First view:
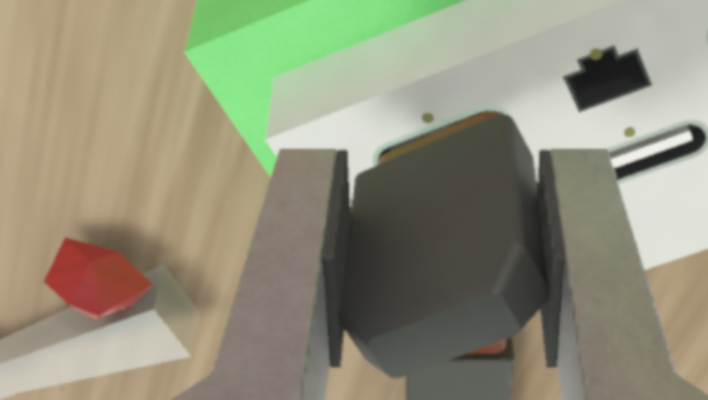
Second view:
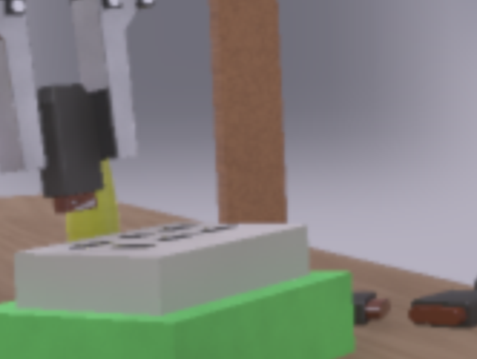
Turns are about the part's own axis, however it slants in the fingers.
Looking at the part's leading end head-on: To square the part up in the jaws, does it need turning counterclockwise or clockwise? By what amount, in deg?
26 degrees counterclockwise
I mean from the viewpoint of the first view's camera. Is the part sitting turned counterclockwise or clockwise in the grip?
counterclockwise
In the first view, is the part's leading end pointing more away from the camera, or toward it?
away
